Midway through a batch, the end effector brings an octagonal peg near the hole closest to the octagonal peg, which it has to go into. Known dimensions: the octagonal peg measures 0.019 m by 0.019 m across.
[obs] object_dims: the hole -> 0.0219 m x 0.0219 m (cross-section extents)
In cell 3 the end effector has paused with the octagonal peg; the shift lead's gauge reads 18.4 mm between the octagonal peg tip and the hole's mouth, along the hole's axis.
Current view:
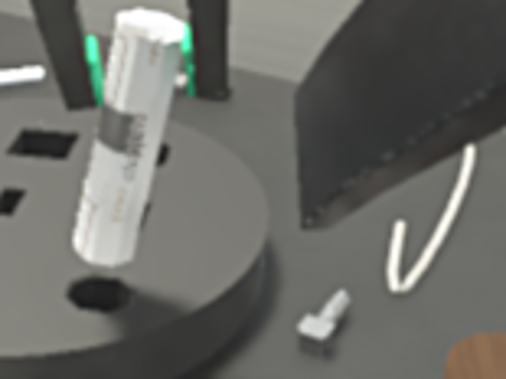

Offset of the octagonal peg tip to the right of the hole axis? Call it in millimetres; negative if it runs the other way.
1.0

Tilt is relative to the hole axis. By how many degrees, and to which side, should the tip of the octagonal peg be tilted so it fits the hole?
10° to the right

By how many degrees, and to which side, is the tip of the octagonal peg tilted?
10° to the left

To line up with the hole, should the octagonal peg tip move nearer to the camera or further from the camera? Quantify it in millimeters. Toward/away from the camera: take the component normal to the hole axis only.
1.1 mm further

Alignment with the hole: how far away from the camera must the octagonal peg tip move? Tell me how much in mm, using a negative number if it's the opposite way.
1.1

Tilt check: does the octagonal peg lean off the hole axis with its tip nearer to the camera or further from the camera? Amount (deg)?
2° further

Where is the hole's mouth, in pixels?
[100, 291]

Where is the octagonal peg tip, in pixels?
[103, 247]

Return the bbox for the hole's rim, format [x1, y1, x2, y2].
[67, 273, 133, 311]

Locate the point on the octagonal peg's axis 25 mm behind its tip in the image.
[117, 183]

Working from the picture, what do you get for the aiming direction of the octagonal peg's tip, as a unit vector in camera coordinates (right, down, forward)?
[-0.15, 0.79, 0.59]

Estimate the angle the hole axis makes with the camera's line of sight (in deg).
55

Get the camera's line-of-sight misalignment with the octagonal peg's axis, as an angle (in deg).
57

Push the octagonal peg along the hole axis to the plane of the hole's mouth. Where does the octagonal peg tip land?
[103, 293]

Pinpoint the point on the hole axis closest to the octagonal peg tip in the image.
[100, 246]
